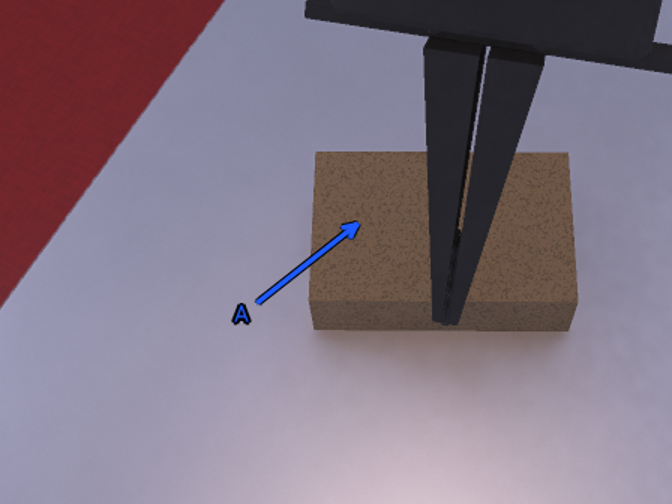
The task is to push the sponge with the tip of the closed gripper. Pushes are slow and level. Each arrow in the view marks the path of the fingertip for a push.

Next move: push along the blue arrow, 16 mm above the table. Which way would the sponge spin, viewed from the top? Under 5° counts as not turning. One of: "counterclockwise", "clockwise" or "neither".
clockwise
